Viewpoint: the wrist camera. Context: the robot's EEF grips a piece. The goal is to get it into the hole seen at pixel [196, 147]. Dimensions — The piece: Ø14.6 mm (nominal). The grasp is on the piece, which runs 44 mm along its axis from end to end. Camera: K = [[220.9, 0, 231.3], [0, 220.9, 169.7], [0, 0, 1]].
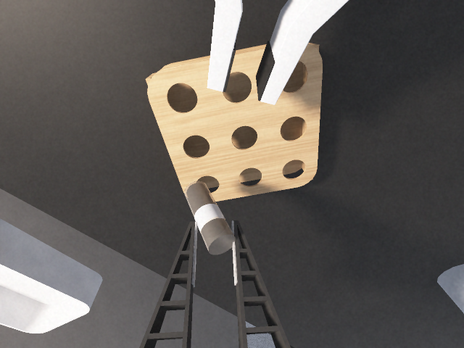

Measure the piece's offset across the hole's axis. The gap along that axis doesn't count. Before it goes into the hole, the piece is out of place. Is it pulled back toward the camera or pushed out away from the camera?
Pushed out
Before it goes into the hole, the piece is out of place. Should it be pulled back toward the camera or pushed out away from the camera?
Pulled back
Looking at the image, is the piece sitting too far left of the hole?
No
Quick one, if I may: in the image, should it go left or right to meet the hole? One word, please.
left
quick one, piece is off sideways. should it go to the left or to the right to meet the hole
to the left
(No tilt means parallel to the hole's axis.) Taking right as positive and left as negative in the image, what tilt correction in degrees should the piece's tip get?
21°
